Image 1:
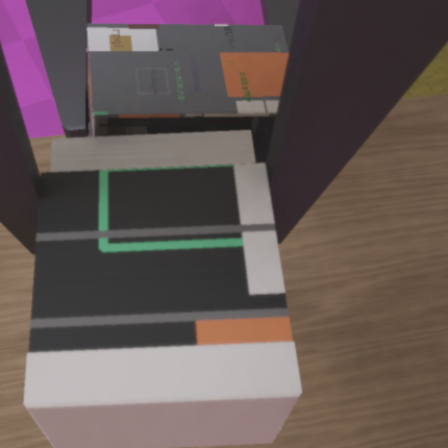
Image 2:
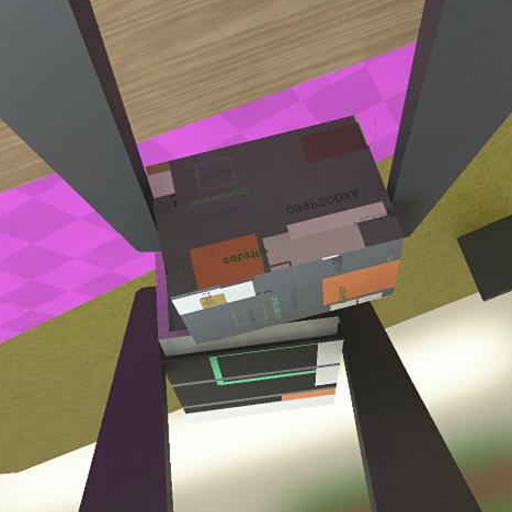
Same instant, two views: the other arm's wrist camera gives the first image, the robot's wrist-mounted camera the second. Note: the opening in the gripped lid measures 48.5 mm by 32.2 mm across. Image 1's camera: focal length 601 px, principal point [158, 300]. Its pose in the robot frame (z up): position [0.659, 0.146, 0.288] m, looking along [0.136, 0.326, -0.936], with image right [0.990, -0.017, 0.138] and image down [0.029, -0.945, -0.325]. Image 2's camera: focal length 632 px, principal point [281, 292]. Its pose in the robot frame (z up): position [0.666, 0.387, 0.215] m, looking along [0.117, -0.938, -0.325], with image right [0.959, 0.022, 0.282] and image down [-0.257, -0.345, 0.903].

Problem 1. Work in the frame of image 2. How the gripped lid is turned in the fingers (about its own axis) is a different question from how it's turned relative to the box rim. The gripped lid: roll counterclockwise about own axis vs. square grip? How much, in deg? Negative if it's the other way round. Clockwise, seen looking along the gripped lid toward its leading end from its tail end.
11
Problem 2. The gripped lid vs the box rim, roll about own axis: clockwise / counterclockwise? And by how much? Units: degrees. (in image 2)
counterclockwise, 6°
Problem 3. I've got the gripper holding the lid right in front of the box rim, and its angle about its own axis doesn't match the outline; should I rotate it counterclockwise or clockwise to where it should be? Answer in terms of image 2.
Rotate it 6° clockwise.
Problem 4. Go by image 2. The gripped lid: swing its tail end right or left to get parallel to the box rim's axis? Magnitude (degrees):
right, 3°
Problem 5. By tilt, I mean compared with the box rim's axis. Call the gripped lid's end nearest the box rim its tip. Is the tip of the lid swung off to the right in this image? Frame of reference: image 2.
Yes.
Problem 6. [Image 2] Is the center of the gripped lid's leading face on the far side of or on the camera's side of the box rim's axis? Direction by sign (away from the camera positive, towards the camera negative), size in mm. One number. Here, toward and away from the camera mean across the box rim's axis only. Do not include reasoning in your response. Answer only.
0.4
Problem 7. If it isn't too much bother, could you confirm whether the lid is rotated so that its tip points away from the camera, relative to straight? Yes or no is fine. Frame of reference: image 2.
Yes
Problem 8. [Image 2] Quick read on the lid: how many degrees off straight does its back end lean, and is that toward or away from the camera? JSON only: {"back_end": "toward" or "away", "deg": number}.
{"back_end": "toward", "deg": 3}
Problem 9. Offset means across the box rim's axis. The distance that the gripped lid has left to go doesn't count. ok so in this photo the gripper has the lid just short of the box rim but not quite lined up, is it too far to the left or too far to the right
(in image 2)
too far to the right
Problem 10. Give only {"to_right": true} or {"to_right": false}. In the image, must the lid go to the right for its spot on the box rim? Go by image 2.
{"to_right": false}
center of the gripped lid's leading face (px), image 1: [190, 159]
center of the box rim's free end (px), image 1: [153, 176]
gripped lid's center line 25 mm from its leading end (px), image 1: [179, 87]
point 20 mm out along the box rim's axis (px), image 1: [150, 119]
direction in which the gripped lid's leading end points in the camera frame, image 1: [0.10, 0.91, -0.41]
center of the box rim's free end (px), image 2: [243, 277]
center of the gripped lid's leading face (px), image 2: [279, 261]
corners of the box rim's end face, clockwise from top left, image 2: [154, 240], [319, 220], [338, 316], [158, 339]
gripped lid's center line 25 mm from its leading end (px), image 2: [270, 211]
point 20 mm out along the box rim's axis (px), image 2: [236, 236]
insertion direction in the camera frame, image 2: [0.02, 0.48, 0.88]
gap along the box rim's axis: 5.4 mm
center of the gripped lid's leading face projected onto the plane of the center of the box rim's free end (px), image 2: [279, 272]
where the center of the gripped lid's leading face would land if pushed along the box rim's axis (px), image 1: [191, 175]
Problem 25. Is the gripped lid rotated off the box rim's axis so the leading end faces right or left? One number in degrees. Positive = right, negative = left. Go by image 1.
3
